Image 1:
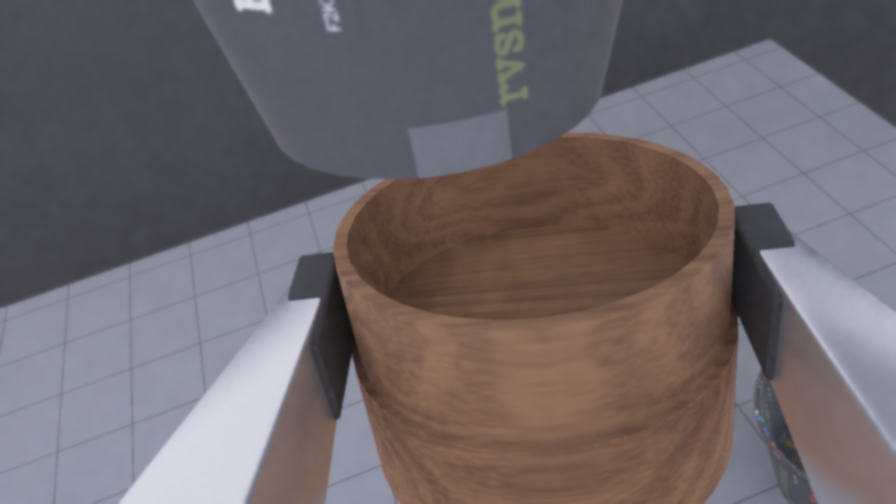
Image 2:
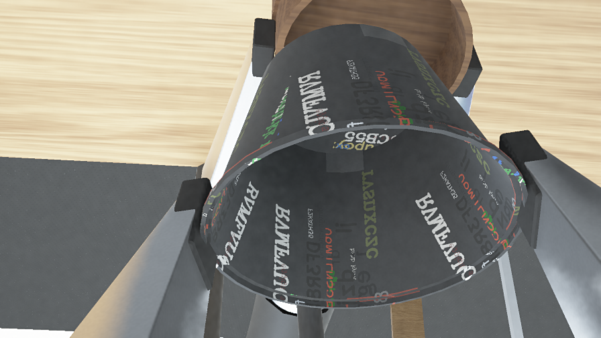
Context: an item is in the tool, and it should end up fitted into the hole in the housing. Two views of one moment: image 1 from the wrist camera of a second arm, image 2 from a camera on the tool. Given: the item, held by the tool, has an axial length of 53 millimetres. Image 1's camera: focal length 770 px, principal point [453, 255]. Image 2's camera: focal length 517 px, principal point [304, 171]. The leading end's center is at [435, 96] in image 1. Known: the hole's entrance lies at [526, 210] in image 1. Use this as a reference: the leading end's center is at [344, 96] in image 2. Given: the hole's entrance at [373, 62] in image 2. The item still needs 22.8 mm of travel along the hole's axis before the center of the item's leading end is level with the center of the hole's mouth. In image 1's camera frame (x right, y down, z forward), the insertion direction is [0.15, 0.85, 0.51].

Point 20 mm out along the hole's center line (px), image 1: [514, 103]
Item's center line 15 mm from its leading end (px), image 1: [421, 5]
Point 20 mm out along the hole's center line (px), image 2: [380, 96]
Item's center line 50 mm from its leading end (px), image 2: [361, 227]
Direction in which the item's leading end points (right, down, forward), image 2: [-0.04, -0.77, 0.64]
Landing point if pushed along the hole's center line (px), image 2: [338, 56]
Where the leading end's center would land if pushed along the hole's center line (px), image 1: [455, 217]
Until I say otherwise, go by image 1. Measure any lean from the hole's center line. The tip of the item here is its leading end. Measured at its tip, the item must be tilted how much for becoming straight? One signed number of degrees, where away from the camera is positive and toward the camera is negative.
-4°
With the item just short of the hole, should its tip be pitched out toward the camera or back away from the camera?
Out toward the camera
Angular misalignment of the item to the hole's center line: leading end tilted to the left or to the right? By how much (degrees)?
Left, 1 degree
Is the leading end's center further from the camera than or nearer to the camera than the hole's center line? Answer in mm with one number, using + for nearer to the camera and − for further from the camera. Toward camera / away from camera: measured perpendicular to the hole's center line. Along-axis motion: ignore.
-1
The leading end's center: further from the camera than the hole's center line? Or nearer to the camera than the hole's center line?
Further
